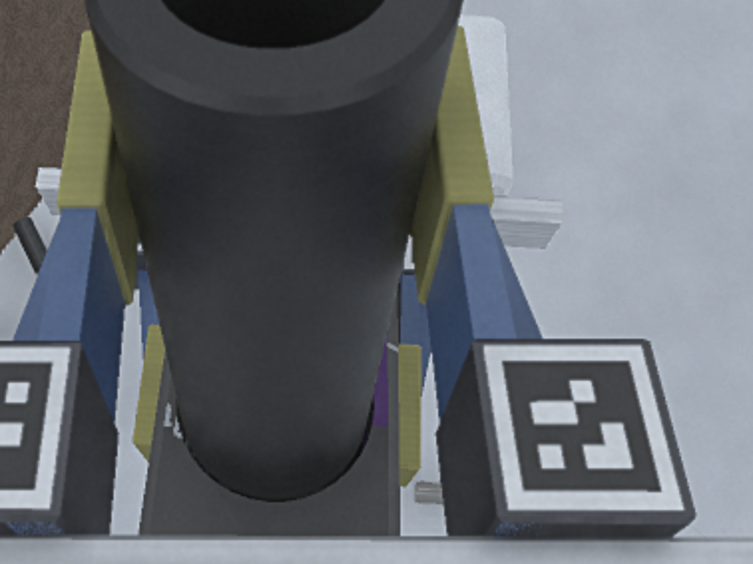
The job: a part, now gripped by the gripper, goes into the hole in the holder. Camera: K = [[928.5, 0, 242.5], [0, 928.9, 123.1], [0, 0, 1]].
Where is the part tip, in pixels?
(273, 402)

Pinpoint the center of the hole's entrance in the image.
(274, 398)

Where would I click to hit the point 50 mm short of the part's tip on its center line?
(273, 287)

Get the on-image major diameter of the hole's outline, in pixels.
198 px

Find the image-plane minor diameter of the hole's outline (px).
193 px

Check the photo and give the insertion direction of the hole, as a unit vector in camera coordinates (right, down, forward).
[0.03, 0.60, 0.80]

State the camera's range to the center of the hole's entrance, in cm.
19.6 cm

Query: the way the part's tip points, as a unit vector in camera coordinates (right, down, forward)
[0.03, 0.60, 0.80]

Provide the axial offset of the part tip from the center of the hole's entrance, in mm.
2 mm

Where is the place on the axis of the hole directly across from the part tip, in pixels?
(274, 395)

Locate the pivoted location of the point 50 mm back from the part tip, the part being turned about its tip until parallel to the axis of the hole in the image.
(272, 287)

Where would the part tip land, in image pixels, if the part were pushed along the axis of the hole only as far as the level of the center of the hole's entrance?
(274, 405)

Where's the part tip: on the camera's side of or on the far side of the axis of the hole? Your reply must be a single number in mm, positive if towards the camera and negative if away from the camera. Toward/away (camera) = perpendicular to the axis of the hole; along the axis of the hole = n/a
1

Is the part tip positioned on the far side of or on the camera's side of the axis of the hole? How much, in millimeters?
camera's side, 1 mm

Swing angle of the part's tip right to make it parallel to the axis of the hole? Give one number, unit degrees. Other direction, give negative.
0
